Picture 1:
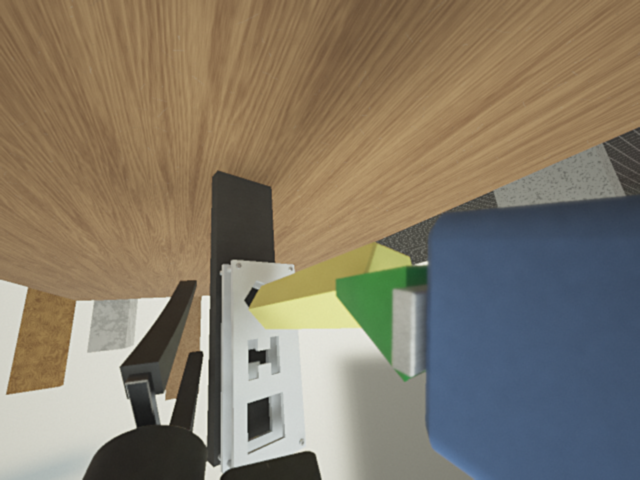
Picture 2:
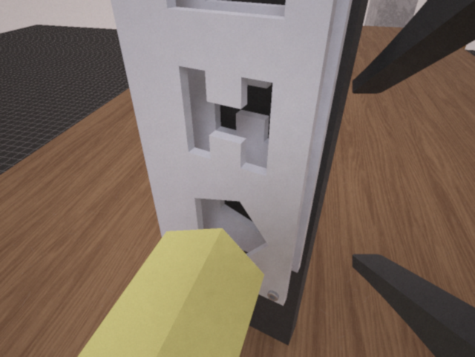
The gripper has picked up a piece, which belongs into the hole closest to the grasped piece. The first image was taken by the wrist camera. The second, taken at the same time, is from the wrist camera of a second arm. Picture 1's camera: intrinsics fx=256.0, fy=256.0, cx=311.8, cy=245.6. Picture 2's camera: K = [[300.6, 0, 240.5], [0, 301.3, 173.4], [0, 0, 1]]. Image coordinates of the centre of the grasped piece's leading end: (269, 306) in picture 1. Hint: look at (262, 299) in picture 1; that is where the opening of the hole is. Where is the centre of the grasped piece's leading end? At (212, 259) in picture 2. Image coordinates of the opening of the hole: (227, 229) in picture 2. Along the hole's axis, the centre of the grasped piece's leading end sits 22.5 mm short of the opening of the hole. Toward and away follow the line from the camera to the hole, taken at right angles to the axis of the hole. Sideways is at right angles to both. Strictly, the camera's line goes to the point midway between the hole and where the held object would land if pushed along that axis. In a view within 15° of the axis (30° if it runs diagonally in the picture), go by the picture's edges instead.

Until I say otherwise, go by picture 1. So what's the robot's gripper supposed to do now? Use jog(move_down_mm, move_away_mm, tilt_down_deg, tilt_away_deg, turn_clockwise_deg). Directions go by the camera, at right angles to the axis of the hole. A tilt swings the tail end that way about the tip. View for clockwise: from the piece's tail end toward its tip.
jog(-7.2, 7.7, 1, 9, 4)
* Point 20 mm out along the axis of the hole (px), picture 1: (273, 297)
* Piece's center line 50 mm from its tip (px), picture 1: (295, 301)
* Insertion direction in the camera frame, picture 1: [-0.66, 0.25, 0.71]
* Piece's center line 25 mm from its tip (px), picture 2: (181, 322)
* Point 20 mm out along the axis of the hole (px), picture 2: (202, 261)
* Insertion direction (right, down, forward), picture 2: [0.46, -0.52, 0.72]
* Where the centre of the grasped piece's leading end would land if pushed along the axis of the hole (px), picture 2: (240, 221)
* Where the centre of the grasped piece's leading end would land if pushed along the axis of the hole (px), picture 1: (256, 308)
